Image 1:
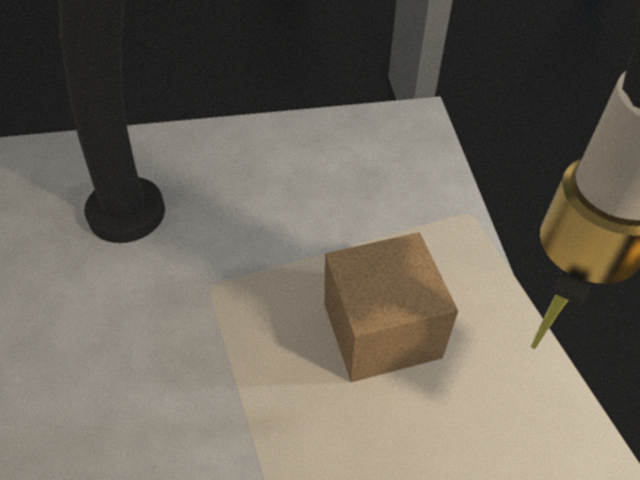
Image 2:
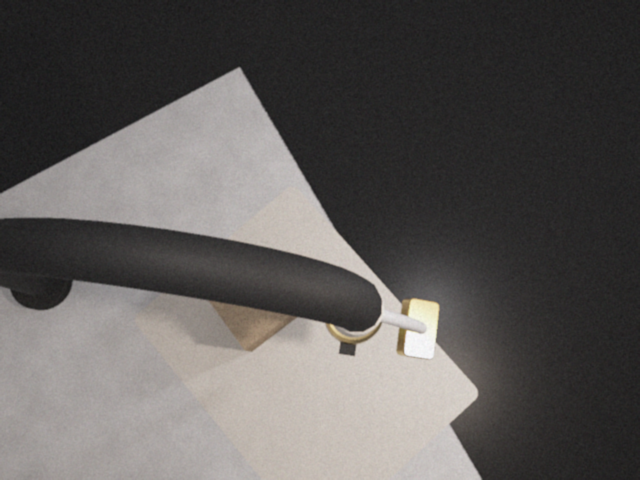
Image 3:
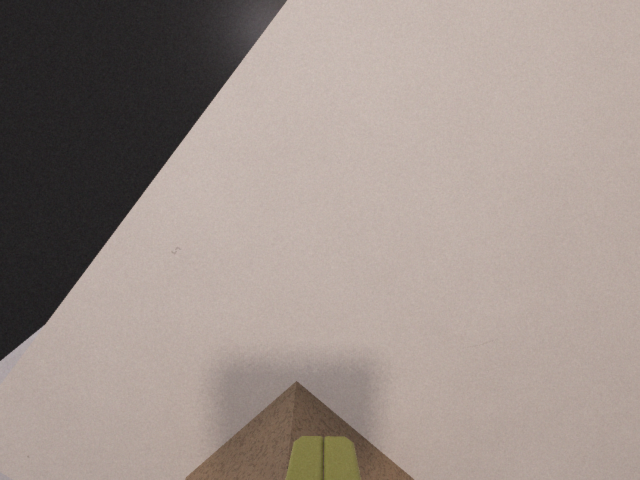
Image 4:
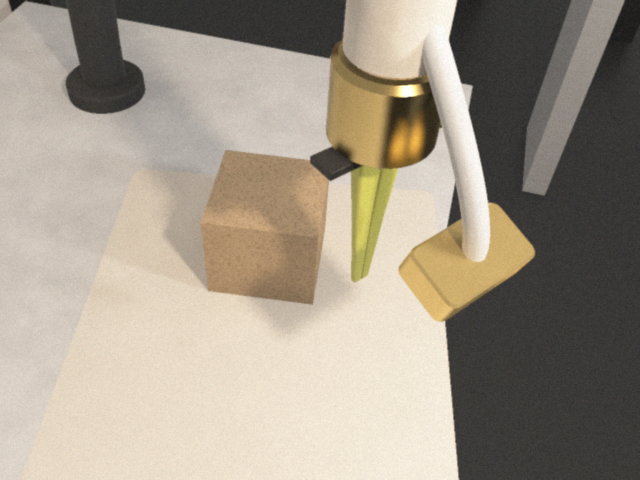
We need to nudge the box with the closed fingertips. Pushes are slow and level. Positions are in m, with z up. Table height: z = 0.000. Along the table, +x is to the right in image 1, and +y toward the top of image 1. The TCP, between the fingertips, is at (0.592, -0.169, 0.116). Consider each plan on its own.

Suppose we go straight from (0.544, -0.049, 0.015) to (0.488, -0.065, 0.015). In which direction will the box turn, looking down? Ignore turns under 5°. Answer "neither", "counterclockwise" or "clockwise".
counterclockwise

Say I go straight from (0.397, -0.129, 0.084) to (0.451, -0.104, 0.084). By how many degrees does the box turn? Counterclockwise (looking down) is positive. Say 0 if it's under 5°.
0

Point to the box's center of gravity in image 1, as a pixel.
(385, 307)

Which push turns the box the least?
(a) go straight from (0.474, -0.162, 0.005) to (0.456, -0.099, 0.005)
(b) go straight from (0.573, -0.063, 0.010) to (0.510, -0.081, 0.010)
(b)

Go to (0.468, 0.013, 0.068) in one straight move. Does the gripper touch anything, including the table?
Yes.

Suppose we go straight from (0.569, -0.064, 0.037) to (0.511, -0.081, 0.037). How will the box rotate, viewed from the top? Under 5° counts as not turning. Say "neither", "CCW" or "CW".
neither

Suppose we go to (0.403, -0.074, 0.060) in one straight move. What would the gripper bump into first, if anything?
The box

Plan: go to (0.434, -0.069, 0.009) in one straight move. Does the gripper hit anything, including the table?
Yes.
